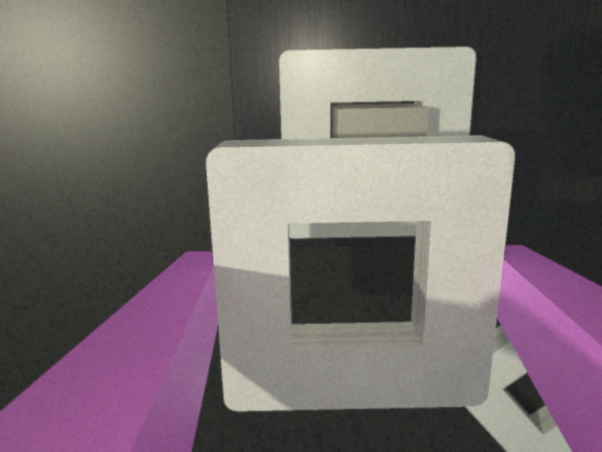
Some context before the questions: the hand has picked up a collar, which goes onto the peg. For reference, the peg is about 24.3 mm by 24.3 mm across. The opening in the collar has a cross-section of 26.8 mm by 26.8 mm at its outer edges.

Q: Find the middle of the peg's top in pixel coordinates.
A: (381, 153)

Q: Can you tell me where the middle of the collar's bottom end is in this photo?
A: (352, 267)

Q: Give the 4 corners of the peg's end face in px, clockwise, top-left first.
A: (337, 109), (428, 107), (423, 196), (337, 197)

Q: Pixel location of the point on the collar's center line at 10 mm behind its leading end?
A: (357, 286)

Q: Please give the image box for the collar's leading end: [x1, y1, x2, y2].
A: [214, 135, 493, 380]

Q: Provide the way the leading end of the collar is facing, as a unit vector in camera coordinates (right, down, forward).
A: [-0.01, -0.29, 0.96]

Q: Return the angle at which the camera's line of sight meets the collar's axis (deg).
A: 23°

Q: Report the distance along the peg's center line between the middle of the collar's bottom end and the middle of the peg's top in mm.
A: Hard to tell when looking along the axis: roughly 31 to 45 mm. A side view would settle it.

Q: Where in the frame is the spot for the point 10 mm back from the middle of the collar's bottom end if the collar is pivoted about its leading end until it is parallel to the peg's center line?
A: (357, 286)

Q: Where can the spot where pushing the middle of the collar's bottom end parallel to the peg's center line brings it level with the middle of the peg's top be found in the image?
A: (338, 221)

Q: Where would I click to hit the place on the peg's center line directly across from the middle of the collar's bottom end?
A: (410, 179)

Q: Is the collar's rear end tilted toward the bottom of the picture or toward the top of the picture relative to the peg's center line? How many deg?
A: 0°

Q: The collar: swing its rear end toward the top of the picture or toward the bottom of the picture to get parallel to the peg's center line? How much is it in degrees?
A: 0°

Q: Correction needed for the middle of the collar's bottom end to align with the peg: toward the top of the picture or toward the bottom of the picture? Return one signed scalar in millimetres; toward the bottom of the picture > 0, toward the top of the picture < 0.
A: -19.3

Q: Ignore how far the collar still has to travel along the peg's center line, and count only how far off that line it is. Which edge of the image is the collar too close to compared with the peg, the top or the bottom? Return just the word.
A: bottom

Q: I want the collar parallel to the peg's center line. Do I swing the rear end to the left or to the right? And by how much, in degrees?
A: 0°

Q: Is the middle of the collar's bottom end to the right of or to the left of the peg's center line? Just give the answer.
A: left
